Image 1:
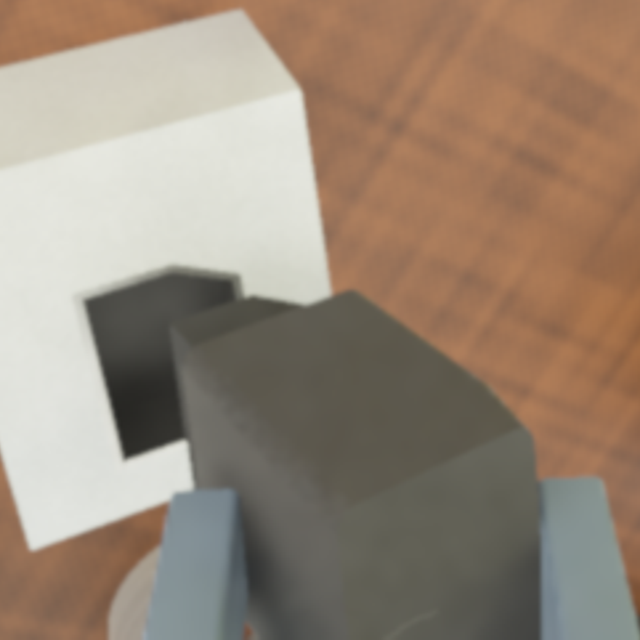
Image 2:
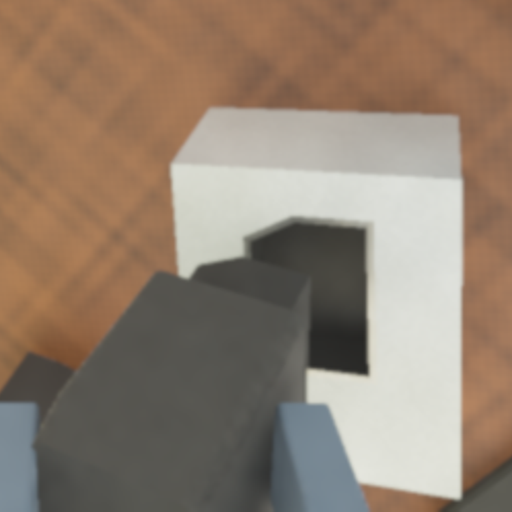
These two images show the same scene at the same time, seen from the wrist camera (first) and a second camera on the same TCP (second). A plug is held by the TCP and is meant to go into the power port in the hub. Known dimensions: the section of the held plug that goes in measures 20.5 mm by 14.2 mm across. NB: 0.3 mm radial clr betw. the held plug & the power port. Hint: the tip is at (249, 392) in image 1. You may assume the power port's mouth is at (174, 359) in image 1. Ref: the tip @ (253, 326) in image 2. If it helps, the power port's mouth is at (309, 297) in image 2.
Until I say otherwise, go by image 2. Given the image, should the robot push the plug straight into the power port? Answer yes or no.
No. Tilt the plug's tail end 9 degrees to the right and 11 degrees toward the viewer, pivoting on its tip. Roll it 5 degrees anticlockwise, as seen from its tail end. Move the plug 5.5 mm to the right and 1.5 mm toward the viewer. Then guide it straight in.
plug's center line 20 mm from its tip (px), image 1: (349, 494)
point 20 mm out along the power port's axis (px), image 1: (221, 494)
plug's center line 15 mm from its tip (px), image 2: (203, 410)
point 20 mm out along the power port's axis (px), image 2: (285, 390)
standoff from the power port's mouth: 8.4 mm
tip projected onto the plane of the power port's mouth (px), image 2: (264, 292)
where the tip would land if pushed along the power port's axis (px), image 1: (228, 343)
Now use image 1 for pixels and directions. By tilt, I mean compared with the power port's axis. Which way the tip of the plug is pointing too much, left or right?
It points too much to the left.
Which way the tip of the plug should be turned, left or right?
It should be turned to the right.
